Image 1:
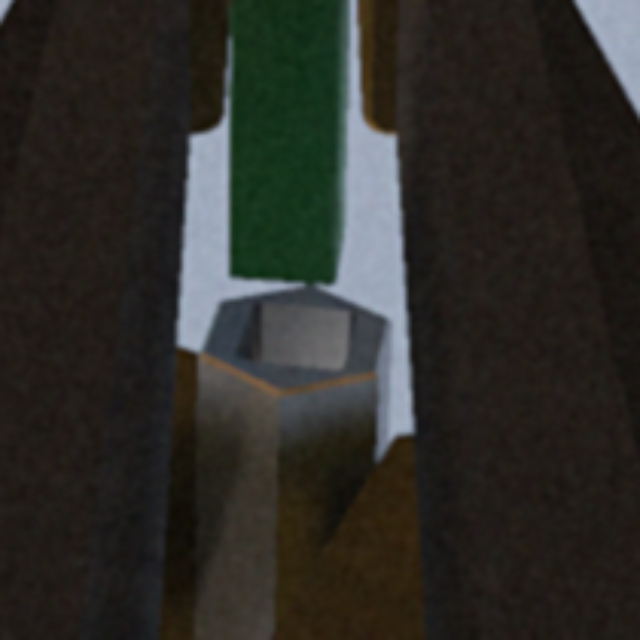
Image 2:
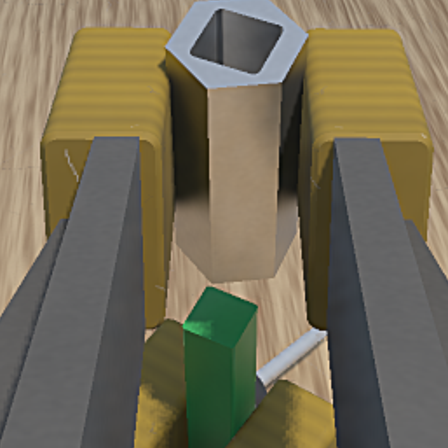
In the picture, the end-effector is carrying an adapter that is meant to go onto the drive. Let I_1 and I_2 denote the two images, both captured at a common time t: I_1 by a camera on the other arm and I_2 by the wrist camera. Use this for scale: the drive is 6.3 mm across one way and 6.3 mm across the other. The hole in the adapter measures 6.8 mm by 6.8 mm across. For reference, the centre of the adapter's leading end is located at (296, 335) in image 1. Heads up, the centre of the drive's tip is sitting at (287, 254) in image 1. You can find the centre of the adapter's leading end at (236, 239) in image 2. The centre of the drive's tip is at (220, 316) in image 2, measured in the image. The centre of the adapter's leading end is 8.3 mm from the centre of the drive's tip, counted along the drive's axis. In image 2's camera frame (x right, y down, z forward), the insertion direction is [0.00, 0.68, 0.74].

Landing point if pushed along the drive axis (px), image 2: (236, 286)

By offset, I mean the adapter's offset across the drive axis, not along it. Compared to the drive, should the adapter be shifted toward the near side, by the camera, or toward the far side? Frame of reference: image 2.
Toward the near side, 4.0 mm.
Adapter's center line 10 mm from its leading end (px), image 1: (293, 471)
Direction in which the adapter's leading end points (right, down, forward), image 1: [0.02, -0.95, -0.32]
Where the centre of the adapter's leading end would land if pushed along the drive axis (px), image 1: (298, 217)
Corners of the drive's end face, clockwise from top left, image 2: (207, 284), (259, 305), (233, 349), (180, 327)
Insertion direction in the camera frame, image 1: [0.01, -0.94, -0.33]

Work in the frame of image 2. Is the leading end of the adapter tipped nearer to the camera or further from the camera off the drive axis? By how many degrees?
1° further

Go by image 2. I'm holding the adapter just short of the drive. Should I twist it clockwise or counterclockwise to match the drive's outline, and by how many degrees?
Clockwise, 3 degrees.

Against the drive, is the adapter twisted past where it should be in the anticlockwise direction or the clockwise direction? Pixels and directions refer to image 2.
anticlockwise
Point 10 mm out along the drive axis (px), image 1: (285, 398)

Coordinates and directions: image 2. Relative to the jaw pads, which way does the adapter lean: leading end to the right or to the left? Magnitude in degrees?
0°

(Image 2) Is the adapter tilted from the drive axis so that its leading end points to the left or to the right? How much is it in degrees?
0°
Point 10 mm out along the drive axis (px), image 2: (219, 260)
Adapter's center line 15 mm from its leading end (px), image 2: (236, 145)

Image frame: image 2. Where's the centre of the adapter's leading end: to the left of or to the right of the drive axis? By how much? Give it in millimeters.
1.8 mm right

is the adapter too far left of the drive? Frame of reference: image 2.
no
